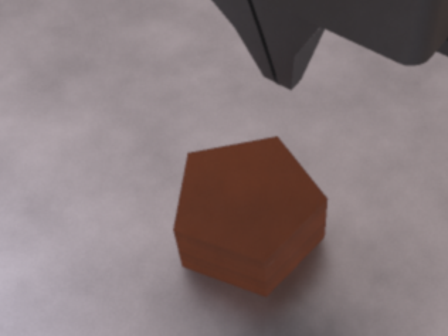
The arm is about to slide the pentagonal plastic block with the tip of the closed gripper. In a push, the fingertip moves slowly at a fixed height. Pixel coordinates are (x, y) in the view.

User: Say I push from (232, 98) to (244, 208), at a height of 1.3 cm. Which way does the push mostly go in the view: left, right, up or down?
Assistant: down

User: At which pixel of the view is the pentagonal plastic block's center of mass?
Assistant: (247, 213)

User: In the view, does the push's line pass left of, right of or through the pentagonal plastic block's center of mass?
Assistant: Through it

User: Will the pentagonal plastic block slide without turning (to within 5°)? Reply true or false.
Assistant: true
